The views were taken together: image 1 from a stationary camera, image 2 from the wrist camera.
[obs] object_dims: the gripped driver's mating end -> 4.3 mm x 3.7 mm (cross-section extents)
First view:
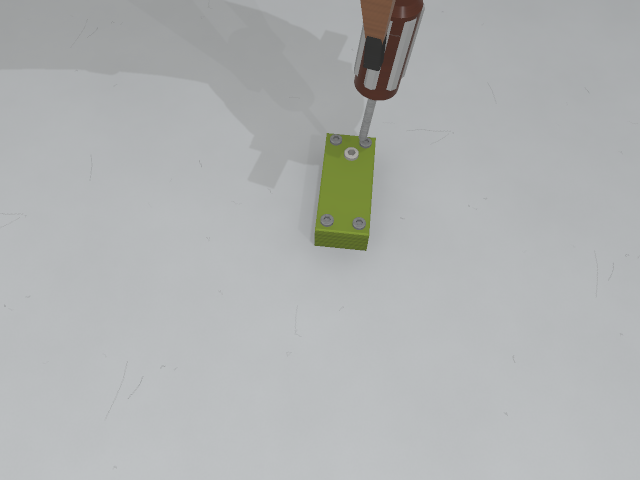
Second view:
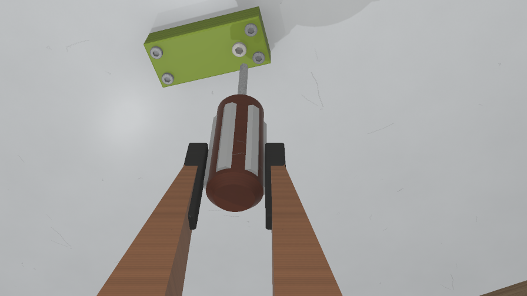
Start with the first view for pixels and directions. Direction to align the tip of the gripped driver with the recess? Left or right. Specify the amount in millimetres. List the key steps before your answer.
Leading end at [362, 138], recess at [351, 152]
Gap along the axis ≈ 9.8 mm
Pushed straight in, it lands at [360, 150]
Its miss has a component of 8.9 px right
Scale that way ≈ 1.88 px/mm
Offset = 8.9 / 1.88 = 4.7 mm
Answer: 4.7 mm left
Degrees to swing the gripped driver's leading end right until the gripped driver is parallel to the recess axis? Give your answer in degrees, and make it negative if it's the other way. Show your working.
Leading end at [362, 138]
50 mm back along its center line: [380, 68]
If it were straight, that would be at [372, 65]
The difference has a component of 8.3 px right
At about 2.23 px/mm, that's 8.3 / 2.23 = 3.7 mm
Its back end leans asin(3.7 / 50) = 4° that way, so its leading end points left
Answer: 4
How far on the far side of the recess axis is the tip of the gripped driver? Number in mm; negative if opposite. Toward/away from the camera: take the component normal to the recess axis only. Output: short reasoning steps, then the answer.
The first view: leading end at [362, 138], recess at [351, 152]
The second view: leading end at [244, 66], recess at [239, 50]
Let g be the gap along the axis, d the offset away from the first view's camera, and s the offset to the right in the first view
s ≈ 4.7 mm
In the first view it looks 7.6 mm out along the axis: 0.64 g + 0.77 d - 0.01 s = 7.6
In the second view it looks 3.4 mm across the axis (right is positive): 0.94 d + 0.35 s = 3.4
Solving: g = 9.7 mm, d = 1.9 mm
Answer: 1.9
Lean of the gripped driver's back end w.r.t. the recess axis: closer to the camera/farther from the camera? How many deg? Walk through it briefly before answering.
If it were straight, the gripped driver would be seen about 41° from end-on
It's seen about 40° from end-on
Its back end leans 41 - 40 = 1° closer to the camera, so its leading end points farther from the camera
Answer: 1 degree closer
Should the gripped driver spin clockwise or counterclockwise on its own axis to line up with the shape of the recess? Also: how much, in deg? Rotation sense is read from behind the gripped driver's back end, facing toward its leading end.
Unclear from this view: somewhere between 22 degrees clockwise and 7 degrees counterclockwise. A closer look or another angle would help.
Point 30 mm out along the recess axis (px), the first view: [356, 113]
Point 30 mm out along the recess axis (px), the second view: [236, 77]
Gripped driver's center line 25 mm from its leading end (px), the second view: [242, 93]
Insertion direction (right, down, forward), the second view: [0.00, -0.61, 0.79]
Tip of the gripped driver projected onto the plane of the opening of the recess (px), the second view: [244, 58]
